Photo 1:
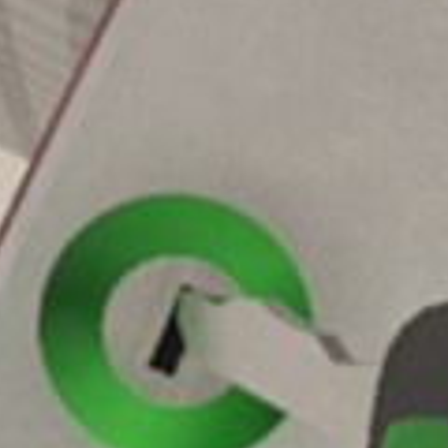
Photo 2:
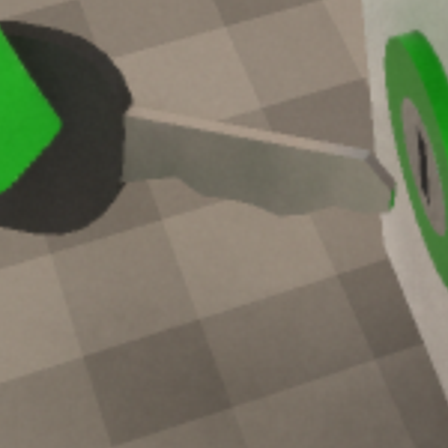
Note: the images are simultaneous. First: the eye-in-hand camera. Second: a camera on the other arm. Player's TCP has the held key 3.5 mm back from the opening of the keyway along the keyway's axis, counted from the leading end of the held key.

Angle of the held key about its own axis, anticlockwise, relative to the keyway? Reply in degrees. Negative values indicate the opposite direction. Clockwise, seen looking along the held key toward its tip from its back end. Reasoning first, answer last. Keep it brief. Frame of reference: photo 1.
Across its tip, its midline runs from (187, 316) to (191, 291)
Matched to the keyway, that would run from (184, 315) to (195, 291)
So it's rolled about 20° anticlockwise
=> 20

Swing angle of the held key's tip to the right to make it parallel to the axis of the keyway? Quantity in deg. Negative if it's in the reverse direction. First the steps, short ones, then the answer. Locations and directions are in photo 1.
Tip at (189, 303)
20 mm back along its center line: (324, 374)
If it were straight, that would be at (219, 307)
The difference has a component of 113.4 px to the right
At about 12.39 px/mm, that's 113.4 / 12.39 = 9.2 mm
Its back end leans asin(9.2 / 20) = 27° that way, so its tip points to the left
=> 27

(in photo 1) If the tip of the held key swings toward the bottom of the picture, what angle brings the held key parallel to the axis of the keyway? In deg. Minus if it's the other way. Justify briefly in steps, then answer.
Tip at (189, 303)
20 mm back along its center line: (324, 374)
If it were straight, that would be at (219, 307)
The difference has a component of 64.6 px toward the bottom of the picture
At about 12.4 px/mm, that's 64.6 / 12.4 = 5.2 mm
Its back end leans asin(5.2 / 20) = 15° that way, so its tip points toward the top of the picture
=> 15

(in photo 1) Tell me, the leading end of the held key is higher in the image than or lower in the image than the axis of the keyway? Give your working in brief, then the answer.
Tip at (189, 303), keyway at (178, 331)
Gap along the axis ≈ 3.5 mm
Pushed straight in, it lands at (185, 303)
Its miss has a component of 28.4 px toward the top of the picture
Scale that way ≈ 10.4 px/mm
Offset = 28.4 / 10.4 = 2.7 mm
=> higher

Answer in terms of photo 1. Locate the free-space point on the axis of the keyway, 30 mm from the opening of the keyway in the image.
(222, 345)

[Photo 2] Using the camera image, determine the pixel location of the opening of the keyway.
(423, 166)

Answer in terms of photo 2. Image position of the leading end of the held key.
(392, 198)

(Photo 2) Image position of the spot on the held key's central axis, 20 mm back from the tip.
(200, 161)

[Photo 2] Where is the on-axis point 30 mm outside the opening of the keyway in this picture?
(126, 247)

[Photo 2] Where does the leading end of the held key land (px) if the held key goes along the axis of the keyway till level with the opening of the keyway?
(426, 188)

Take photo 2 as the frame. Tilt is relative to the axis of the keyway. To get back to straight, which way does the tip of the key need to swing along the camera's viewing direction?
Away from the camera

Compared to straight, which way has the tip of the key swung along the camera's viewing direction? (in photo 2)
Toward the camera
